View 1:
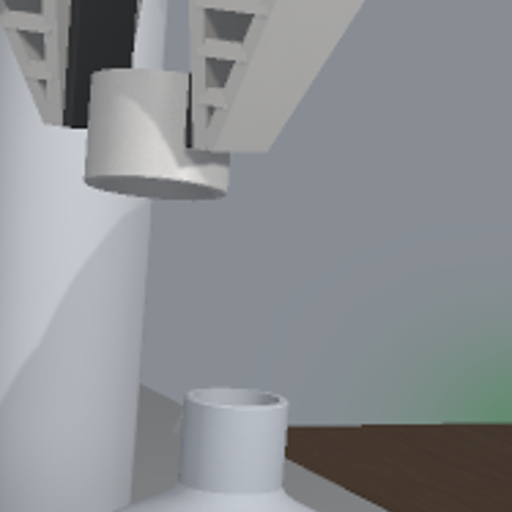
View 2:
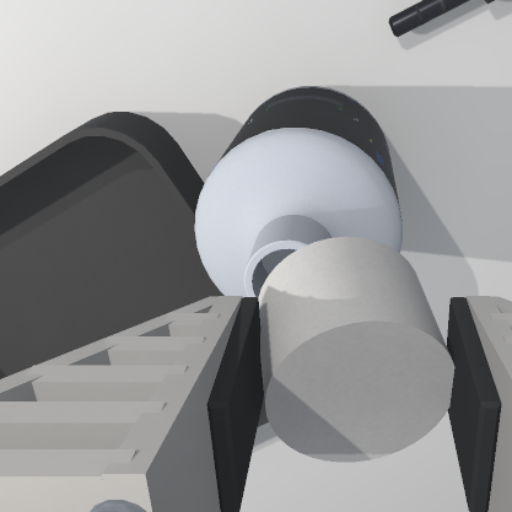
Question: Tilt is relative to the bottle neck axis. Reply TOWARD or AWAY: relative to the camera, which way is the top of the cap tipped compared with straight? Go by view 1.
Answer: AWAY
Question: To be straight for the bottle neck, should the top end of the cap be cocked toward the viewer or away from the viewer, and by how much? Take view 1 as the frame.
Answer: Toward the viewer, 14°
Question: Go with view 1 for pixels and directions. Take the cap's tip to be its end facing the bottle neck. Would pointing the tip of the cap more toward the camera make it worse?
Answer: Yes
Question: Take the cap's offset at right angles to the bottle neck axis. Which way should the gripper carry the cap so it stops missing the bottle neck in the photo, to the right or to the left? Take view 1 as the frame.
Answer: It should carry it to the right.
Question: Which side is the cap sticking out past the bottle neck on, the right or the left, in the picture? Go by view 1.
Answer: left
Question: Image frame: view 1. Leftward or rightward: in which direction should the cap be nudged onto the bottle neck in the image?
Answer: Rightward
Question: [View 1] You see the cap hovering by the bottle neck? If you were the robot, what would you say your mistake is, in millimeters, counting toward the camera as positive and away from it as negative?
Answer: +3 mm
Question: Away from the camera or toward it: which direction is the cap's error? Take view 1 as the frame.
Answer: Toward the camera.
